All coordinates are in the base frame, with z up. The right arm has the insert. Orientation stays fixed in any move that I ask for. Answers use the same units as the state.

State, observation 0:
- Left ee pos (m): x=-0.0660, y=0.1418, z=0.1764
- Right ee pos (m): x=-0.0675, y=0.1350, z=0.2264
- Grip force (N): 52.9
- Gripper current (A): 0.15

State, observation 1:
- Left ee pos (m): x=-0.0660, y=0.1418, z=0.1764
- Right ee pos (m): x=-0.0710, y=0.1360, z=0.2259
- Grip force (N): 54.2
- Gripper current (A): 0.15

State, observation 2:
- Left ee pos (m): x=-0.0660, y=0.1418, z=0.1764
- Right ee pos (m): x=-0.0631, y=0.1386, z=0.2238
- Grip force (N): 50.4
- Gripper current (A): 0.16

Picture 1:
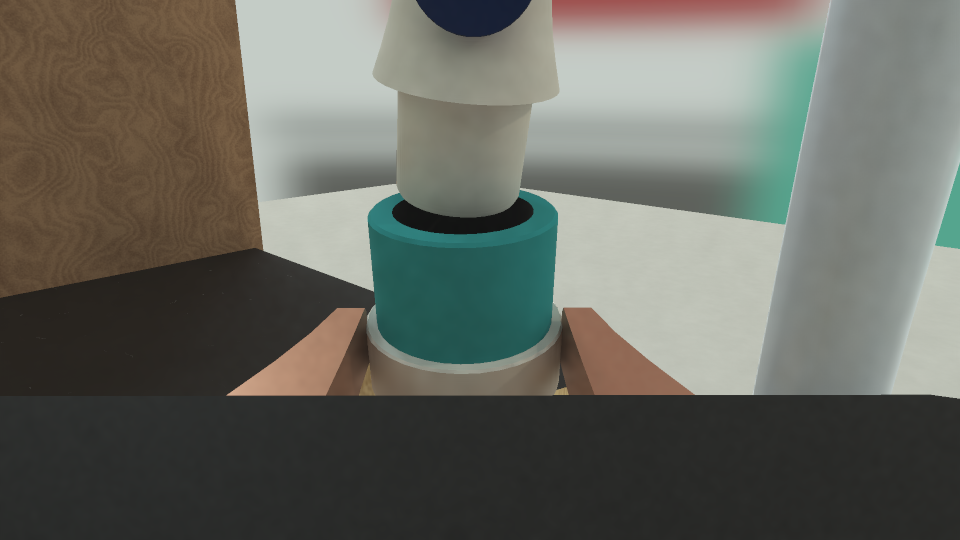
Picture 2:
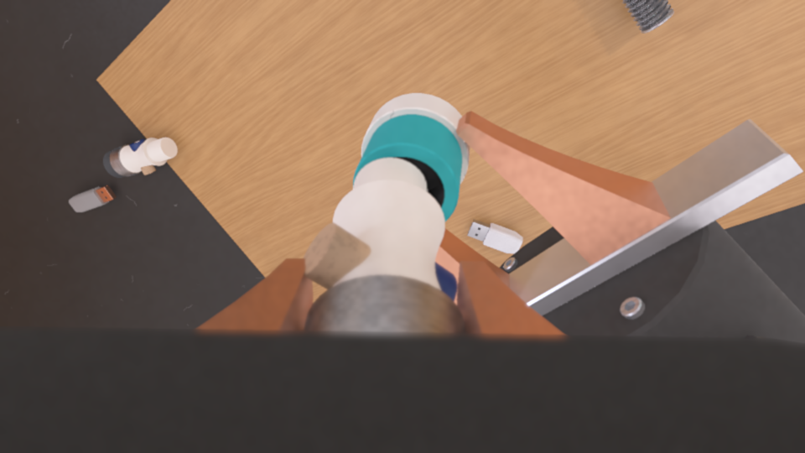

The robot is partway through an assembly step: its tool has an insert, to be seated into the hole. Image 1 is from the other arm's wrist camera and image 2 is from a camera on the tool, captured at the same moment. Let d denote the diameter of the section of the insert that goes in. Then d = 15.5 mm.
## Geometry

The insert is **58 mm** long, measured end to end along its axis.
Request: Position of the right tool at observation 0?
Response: x=-0.0675, y=0.1350, z=0.2264
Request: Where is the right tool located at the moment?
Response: x=-0.0631, y=0.1386, z=0.2238
